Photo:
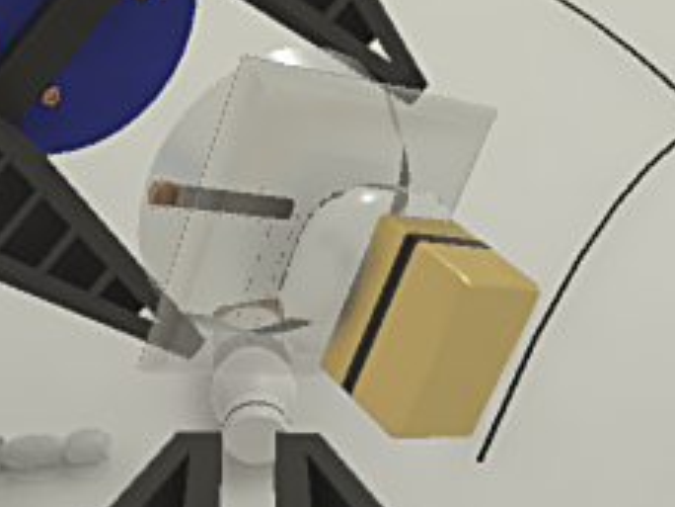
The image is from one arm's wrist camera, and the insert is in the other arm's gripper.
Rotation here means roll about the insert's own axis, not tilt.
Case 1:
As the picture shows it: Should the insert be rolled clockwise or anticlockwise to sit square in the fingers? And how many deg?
clockwise, 27°
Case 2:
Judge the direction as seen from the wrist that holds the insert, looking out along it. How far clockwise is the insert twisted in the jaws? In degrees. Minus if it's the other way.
27
